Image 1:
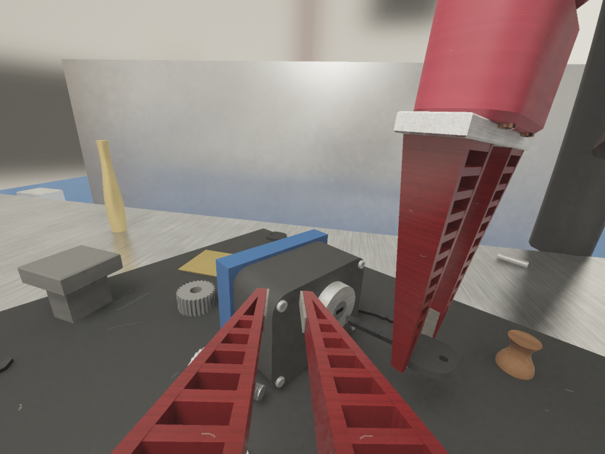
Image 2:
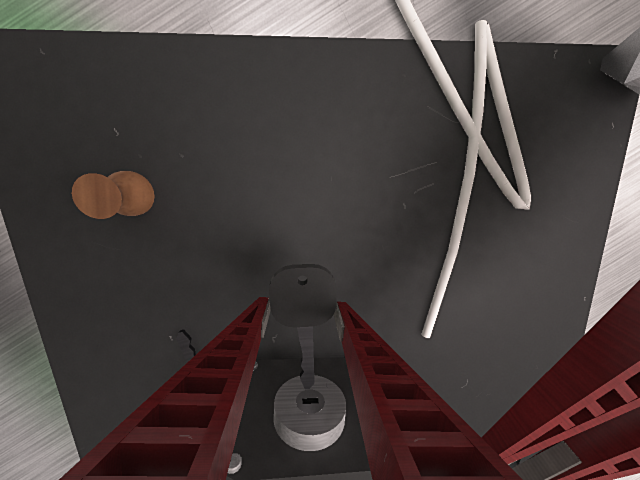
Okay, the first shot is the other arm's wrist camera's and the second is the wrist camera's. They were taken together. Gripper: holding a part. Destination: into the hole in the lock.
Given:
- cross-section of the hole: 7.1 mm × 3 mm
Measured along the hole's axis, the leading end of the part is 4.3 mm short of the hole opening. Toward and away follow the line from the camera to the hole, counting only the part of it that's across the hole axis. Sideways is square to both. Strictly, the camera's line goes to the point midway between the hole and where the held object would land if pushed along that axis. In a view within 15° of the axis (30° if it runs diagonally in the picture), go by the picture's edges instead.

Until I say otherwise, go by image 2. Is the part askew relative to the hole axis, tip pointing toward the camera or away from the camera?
away
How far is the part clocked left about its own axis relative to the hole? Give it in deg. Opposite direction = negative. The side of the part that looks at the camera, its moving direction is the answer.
3
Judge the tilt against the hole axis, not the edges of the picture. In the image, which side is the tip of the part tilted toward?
Right
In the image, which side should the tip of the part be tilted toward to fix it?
Left
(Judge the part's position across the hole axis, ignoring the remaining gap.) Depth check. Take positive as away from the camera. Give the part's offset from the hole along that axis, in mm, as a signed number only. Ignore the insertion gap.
+3.0
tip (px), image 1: (346, 317)
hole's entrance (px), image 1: (339, 310)
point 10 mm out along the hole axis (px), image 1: (353, 319)
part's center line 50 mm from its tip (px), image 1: (436, 358)
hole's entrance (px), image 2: (310, 400)
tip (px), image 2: (307, 386)
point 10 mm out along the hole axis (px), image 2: (311, 381)
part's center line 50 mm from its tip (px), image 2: (302, 284)
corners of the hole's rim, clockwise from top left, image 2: (302, 398), (318, 397), (318, 403), (302, 404)
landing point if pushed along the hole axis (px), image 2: (306, 395)
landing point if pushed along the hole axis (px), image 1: (340, 314)
